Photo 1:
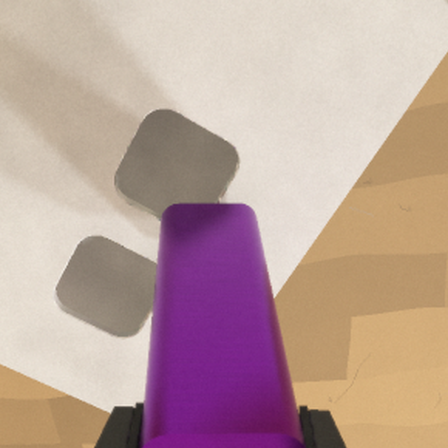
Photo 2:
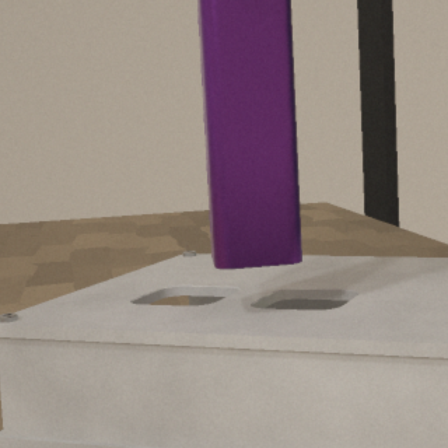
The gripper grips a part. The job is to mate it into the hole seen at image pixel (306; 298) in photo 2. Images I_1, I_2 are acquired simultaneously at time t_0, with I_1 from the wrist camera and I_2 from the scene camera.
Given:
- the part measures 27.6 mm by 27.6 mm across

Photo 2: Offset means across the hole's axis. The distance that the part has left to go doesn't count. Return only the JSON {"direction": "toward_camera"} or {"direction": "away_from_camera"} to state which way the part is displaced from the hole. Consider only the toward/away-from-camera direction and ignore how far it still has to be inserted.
{"direction": "toward_camera"}

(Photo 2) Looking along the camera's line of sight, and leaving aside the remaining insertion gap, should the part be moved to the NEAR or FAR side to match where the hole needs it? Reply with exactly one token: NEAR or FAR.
FAR

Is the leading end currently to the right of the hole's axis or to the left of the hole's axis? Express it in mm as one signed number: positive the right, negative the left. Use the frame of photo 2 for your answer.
-15.9

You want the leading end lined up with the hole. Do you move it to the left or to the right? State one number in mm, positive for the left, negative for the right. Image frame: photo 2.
-15.9

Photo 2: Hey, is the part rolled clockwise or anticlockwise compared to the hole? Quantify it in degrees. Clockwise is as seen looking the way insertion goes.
anticlockwise, 30 deg

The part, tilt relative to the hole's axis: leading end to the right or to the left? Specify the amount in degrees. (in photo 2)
0 deg

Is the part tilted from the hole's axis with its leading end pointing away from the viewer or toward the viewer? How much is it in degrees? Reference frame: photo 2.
away, 1 deg
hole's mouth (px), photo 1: (175,172)
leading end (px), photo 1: (208,247)
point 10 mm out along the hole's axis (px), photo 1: (174,183)
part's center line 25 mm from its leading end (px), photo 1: (210,287)
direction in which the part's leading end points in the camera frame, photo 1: [-0.01, -0.50, 0.87]
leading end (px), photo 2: (256,258)
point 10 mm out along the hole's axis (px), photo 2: (304,269)
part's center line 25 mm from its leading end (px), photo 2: (252,182)
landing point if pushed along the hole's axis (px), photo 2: (258,309)
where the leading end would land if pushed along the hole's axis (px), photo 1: (208,225)

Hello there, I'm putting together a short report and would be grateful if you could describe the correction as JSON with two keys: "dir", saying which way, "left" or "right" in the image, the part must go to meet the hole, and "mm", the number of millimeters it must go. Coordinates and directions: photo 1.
{"dir": "left", "mm": 11.1}
